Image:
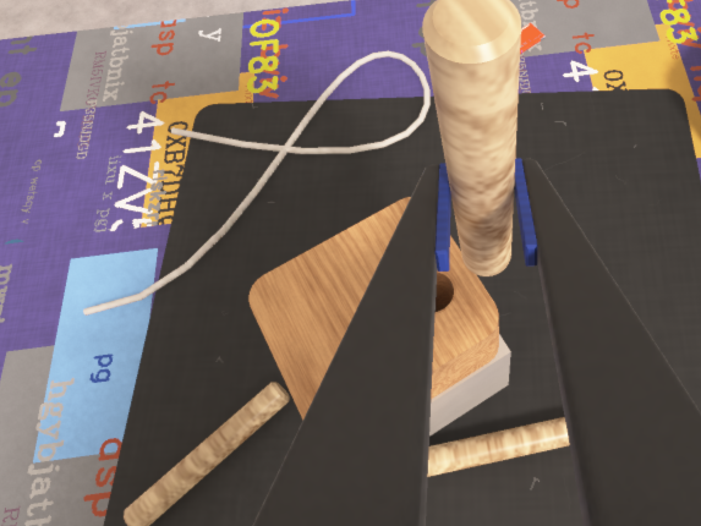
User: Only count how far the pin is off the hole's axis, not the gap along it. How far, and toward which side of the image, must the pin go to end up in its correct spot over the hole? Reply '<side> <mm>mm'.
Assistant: left 17.7mm

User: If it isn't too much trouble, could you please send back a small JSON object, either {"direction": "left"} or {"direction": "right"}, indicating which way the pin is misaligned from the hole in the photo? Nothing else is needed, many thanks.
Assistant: {"direction": "right"}

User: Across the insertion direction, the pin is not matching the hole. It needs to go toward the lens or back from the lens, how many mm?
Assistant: Back from the lens, 5.1 mm.

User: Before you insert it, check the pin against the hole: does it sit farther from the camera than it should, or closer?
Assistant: Closer

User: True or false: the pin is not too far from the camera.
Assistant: True
